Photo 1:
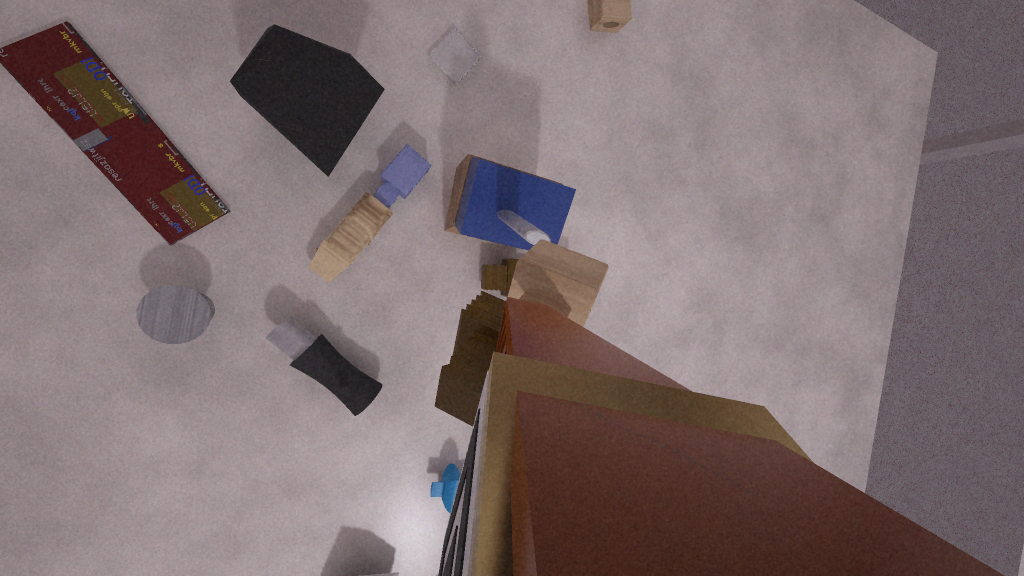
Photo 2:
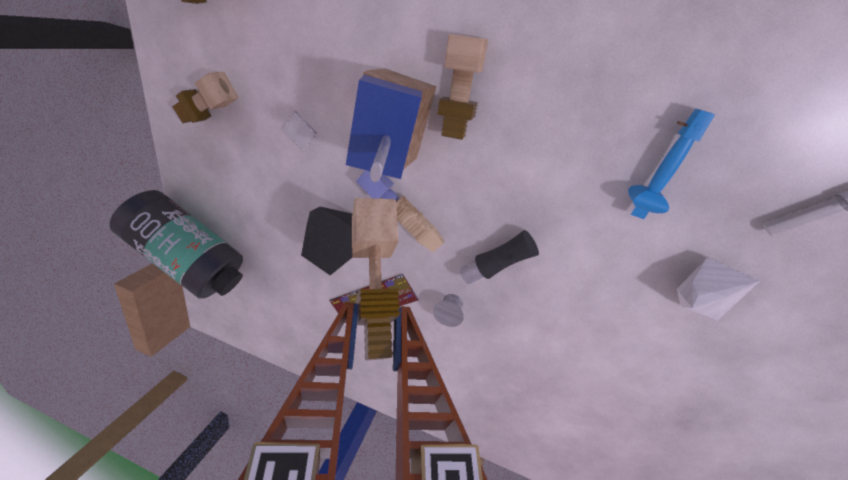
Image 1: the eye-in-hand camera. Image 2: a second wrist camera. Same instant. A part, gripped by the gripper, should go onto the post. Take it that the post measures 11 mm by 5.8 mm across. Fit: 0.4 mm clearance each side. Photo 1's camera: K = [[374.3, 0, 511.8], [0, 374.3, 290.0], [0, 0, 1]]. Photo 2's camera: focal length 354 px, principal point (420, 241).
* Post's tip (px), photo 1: (538, 238)
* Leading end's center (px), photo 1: (565, 275)
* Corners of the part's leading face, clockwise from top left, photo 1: (539, 237), (610, 264), (590, 311), (526, 284)
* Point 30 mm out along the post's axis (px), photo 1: (570, 262)
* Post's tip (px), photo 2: (375, 172)
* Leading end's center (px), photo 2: (372, 209)
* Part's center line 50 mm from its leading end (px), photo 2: (377, 331)
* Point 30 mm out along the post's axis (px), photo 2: (367, 199)
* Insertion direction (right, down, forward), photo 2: [0.02, -0.55, 0.84]
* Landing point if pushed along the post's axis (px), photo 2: (381, 178)
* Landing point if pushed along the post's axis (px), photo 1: (530, 246)
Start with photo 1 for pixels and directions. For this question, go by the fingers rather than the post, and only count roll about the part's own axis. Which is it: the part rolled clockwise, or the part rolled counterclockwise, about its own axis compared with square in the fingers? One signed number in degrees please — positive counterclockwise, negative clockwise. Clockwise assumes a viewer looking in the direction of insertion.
-2
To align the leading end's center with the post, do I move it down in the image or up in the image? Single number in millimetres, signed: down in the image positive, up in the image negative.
-2.7
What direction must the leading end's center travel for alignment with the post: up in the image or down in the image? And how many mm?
Up, 2.7 mm
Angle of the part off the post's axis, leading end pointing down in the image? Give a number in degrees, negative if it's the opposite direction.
-4
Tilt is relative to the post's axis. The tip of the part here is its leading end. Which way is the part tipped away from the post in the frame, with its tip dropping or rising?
rising
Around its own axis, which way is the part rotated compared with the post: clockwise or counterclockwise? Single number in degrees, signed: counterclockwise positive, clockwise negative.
3
